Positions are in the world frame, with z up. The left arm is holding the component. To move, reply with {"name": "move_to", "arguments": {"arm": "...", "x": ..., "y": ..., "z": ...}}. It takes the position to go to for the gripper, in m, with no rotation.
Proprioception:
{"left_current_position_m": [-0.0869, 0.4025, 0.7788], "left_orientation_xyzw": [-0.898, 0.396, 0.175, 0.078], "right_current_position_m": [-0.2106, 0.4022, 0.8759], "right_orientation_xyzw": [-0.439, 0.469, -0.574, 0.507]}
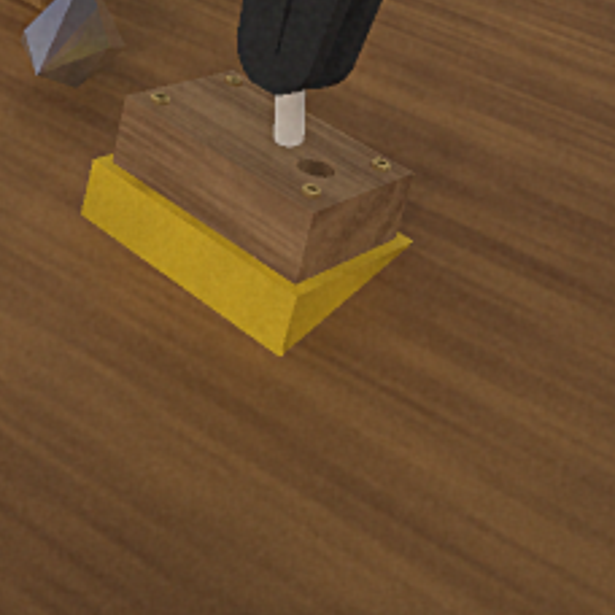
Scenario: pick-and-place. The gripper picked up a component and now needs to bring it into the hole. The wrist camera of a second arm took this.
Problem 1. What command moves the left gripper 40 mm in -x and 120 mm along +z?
{"name": "move_to", "arguments": {"arm": "left", "x": -0.1269, "y": 0.4025, "z": 0.8988}}
